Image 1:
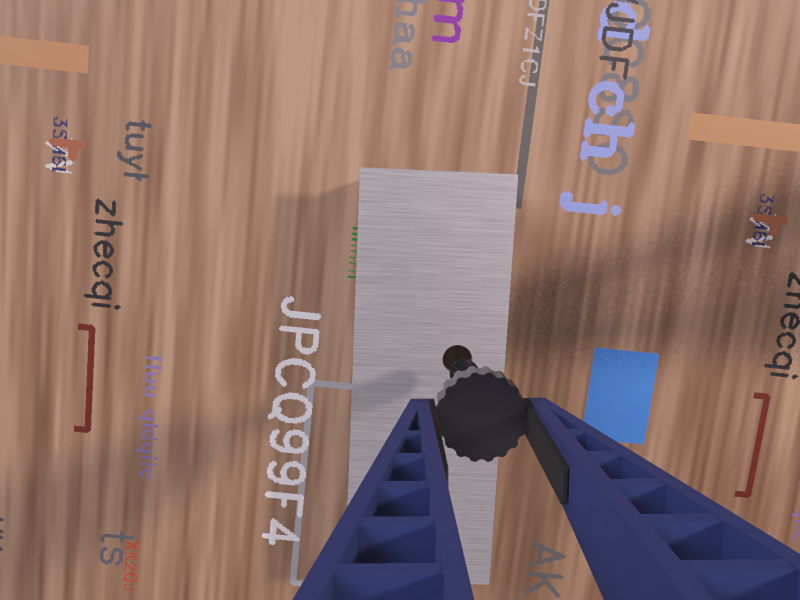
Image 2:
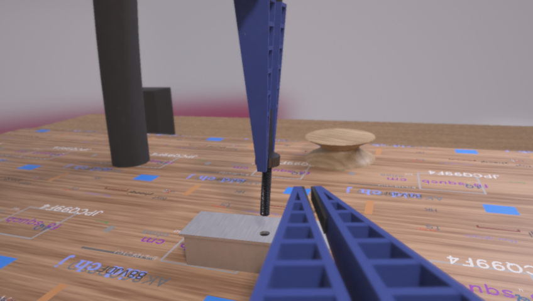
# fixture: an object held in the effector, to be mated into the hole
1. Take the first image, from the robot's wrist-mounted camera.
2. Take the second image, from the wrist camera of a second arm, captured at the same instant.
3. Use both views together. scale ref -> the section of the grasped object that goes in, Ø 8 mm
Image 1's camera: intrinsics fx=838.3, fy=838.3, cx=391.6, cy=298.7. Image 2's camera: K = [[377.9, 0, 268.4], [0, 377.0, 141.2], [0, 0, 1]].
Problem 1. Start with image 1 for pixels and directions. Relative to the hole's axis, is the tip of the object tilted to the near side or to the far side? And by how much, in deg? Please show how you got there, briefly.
Tip at [464, 372]
50 mm back along its center line: [481, 417]
If it were straight, that would be at [486, 437]
The difference has a component of 19.8 px to the near side
At about 4.57 px/mm, that's 19.8 / 4.57 = 4.3 mm
Its tail end leans asin(4.3 / 50) = 5° that way, so its tip points to the far side
Answer: 5° to the far side

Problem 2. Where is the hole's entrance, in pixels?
[457, 359]

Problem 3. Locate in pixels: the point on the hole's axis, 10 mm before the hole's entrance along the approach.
[460, 368]

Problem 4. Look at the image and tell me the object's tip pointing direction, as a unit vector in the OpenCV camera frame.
[0.01, -0.10, 1.00]

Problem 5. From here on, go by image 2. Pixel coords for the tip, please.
[264, 214]

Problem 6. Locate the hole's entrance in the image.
[264, 233]

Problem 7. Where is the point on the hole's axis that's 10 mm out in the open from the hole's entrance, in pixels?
[264, 222]

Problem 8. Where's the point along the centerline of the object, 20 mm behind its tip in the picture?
[265, 191]

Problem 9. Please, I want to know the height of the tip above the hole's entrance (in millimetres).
17.1

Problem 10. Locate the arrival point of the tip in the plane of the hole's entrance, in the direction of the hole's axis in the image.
[265, 233]

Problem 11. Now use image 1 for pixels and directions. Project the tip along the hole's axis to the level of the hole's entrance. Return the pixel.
[458, 356]
